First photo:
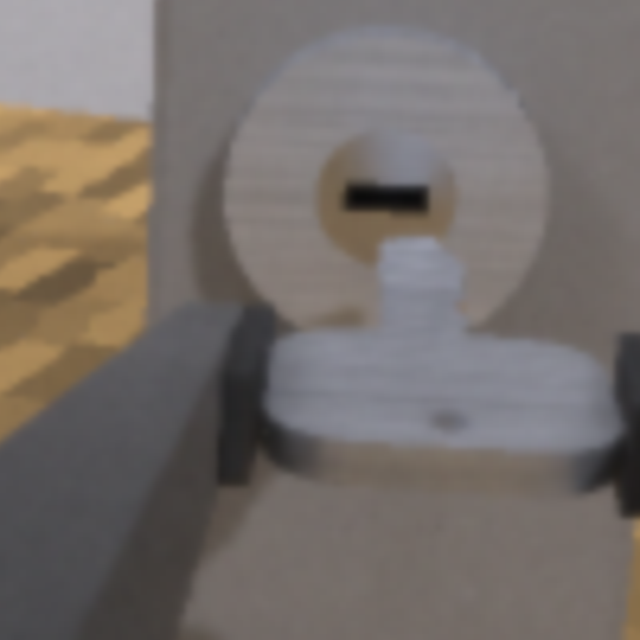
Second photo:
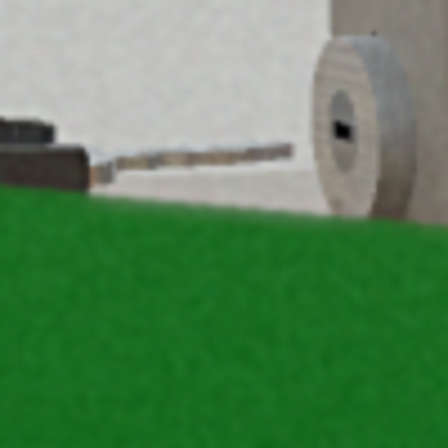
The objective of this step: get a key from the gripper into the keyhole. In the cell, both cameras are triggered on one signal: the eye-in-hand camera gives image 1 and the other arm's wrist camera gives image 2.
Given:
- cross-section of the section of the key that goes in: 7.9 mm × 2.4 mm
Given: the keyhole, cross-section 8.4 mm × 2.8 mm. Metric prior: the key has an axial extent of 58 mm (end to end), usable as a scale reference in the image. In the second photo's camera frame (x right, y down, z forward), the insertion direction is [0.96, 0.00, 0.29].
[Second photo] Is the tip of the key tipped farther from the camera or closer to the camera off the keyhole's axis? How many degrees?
0°
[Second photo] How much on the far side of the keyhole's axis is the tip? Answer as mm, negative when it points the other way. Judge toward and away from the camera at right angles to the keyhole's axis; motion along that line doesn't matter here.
-3.0
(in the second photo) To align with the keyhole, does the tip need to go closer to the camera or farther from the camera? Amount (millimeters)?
farther, 3.0 mm
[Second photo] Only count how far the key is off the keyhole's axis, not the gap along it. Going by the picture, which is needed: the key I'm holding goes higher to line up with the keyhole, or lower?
higher
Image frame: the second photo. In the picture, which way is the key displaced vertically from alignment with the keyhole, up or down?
Down
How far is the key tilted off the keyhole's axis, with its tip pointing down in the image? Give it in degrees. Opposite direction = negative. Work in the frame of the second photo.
0
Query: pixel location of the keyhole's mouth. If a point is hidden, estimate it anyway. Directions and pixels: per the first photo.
(386, 198)
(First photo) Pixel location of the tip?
(421, 248)
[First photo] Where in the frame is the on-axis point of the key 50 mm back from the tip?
(442, 430)
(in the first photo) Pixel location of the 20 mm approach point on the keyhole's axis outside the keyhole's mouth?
(389, 252)
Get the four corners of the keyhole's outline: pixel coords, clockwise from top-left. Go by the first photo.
(344, 181), (429, 186), (427, 214), (342, 209)
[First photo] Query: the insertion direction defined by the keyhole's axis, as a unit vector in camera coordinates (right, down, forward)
[0.00, -0.32, 0.95]
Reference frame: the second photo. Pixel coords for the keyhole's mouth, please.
(343, 131)
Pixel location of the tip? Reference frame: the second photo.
(291, 150)
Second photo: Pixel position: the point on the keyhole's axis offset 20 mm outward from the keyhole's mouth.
(230, 138)
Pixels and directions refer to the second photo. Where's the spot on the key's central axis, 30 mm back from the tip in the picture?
(116, 161)
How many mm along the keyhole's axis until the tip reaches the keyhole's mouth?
10.5 mm
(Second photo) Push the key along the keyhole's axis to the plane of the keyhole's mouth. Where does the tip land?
(350, 146)
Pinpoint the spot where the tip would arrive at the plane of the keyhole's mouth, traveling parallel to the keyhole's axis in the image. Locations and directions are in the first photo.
(418, 220)
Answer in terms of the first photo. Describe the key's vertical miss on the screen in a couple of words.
Too far down
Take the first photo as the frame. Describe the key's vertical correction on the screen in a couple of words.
Move it up
